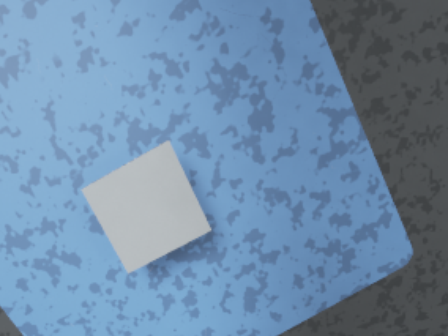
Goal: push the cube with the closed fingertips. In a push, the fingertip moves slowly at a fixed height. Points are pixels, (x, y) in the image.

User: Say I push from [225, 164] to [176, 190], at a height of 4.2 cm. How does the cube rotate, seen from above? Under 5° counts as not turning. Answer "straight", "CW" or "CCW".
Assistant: straight
